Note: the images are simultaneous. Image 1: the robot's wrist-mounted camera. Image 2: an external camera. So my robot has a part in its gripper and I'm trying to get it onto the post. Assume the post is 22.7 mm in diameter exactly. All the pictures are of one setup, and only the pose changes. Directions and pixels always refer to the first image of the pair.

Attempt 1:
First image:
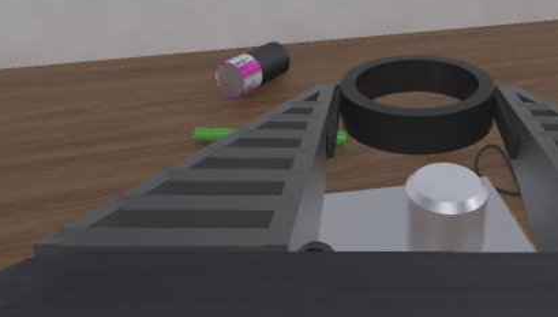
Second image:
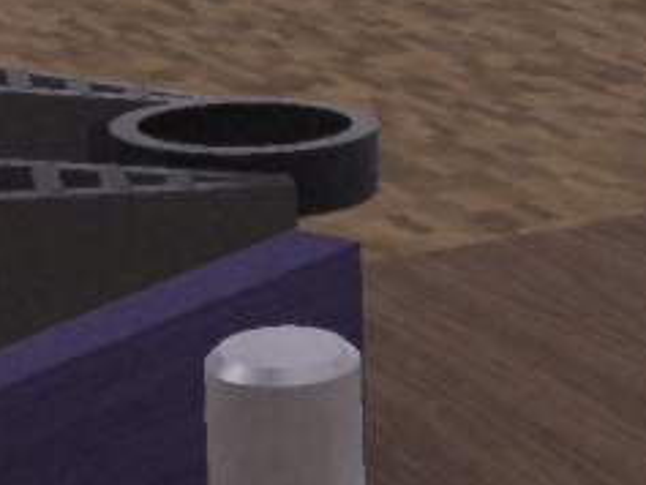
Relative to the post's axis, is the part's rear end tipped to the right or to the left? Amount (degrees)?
Left, 2°
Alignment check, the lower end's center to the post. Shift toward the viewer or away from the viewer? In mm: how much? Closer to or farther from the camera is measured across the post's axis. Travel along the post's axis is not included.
Away, 4 mm
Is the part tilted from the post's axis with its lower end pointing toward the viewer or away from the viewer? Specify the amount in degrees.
Toward, 1°
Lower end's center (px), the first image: (416, 116)

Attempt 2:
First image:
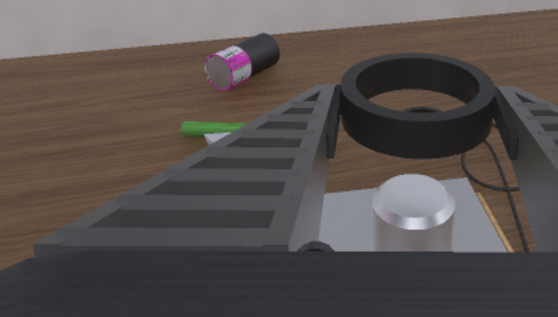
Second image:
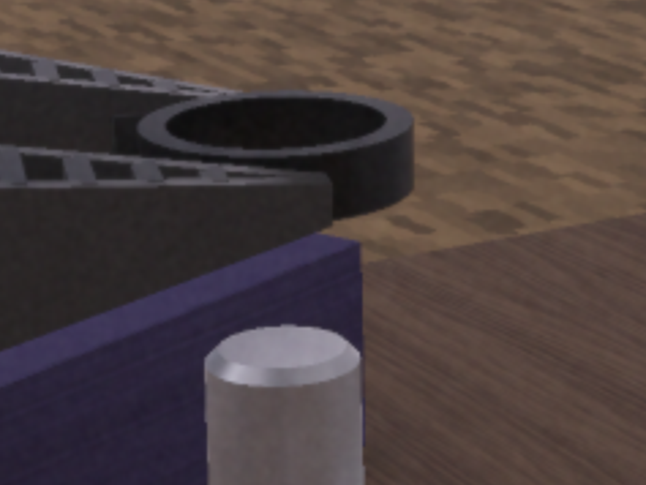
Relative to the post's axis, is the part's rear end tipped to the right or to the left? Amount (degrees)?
0°
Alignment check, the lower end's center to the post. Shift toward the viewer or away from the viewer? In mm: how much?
0 mm
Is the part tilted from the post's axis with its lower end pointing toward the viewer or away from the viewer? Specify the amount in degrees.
0°
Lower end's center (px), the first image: (416, 116)

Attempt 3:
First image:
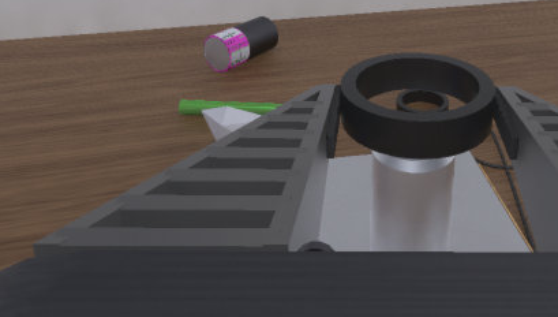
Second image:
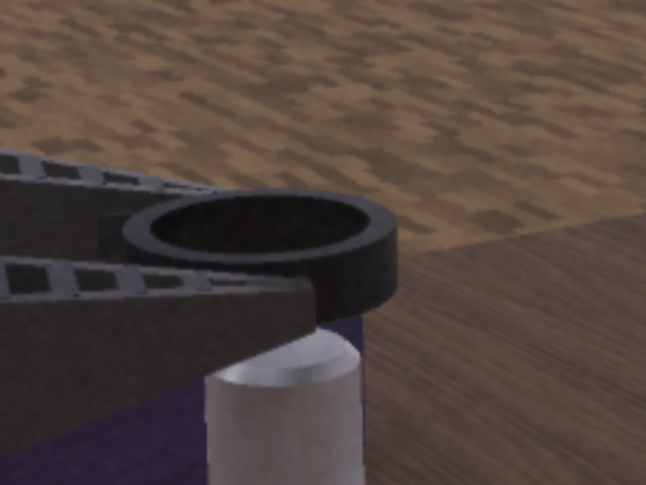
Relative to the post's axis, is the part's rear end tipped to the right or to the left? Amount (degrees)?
Left, 1°
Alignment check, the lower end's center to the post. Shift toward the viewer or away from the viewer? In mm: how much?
Away, 3 mm
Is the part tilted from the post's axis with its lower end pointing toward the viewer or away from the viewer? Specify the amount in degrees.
0°
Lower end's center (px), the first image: (416, 116)

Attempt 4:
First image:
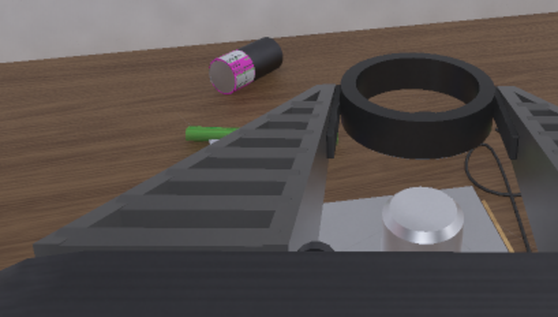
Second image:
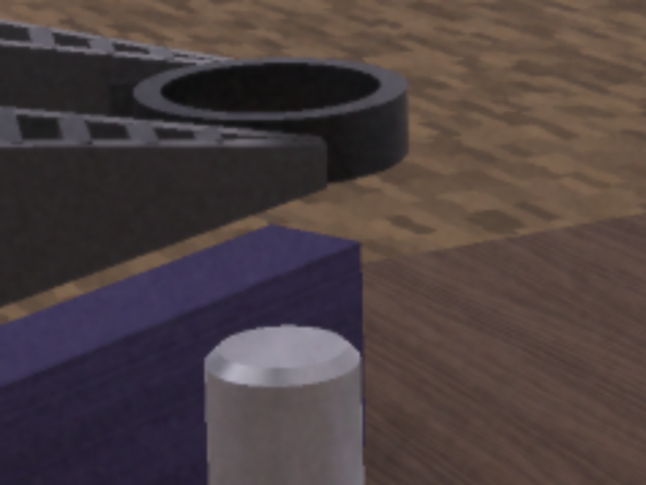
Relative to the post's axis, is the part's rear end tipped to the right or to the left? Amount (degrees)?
0°
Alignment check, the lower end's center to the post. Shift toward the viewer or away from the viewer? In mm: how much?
0 mm
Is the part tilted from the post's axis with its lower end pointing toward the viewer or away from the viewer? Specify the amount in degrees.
0°
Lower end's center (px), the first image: (416, 116)
